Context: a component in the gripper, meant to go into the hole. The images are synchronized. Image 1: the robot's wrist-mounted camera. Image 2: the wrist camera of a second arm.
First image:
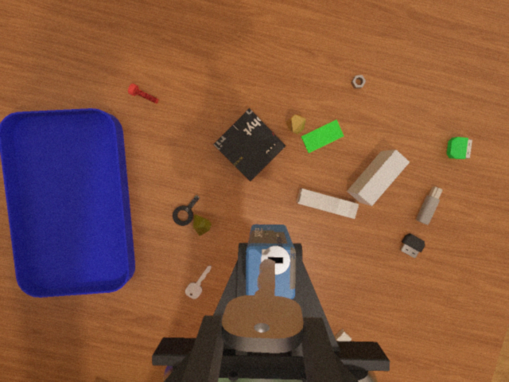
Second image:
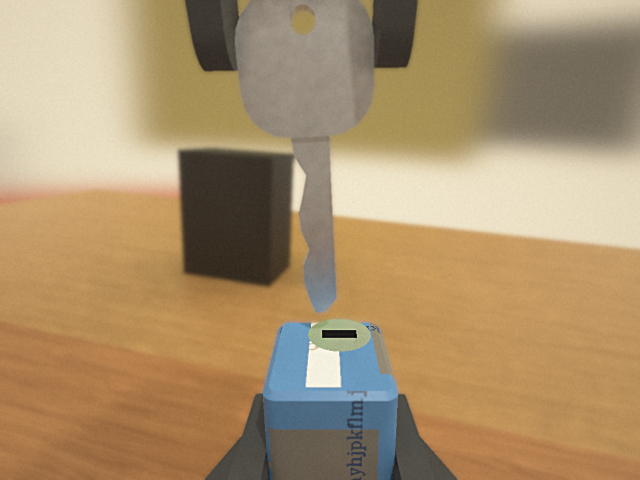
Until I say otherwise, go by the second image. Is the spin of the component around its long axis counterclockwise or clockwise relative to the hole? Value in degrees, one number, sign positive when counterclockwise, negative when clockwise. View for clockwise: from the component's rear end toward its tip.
0

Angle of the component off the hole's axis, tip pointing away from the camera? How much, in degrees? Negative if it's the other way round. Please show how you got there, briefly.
Tip at (320, 308)
50 mm back along its center line: (303, 26)
If it were straight, that would be at (316, 29)
The difference has a component of 4.1 px towards the camera
At about 1.68 px/mm, that's 4.1 / 1.68 = 2.4 mm
Its rear end leans asin(2.4 / 50) = 3° that way, so its tip points away from the camera
Answer: 3

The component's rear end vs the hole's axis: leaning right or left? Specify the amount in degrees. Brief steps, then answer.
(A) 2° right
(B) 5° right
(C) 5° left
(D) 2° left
Tip at (320, 308)
50 mm back along its center line: (303, 26)
If it were straight, that would be at (316, 29)
The difference has a component of 12.1 px left
At about 6.25 px/mm, that's 12.1 / 6.25 = 1.9 mm
Its rear end leans asin(1.9 / 50) = 2° that way, so its tip points right
Answer: D

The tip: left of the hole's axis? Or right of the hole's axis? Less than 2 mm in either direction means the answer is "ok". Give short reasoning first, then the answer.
Tip at (320, 308), hole at (339, 334)
Gap along the axis ≈ 5.2 mm
Pushed straight in, it lands at (321, 332)
Its miss has a component of 18.2 px left
Scale that way ≈ 4.93 px/mm
Offset = 18.2 / 4.93 = 3.7 mm
Answer: Left
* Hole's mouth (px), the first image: (275, 260)
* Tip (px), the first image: (267, 262)
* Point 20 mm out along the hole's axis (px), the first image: (277, 276)
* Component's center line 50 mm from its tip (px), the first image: (261, 333)
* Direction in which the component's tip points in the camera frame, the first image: [0.07, -0.13, 0.99]
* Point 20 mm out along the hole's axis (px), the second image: (339, 238)
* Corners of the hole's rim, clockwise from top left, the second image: (322, 330), (356, 330), (357, 338), (321, 338)
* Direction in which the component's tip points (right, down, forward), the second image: [0.05, 0.94, 0.32]
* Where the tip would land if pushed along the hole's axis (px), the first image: (267, 258)
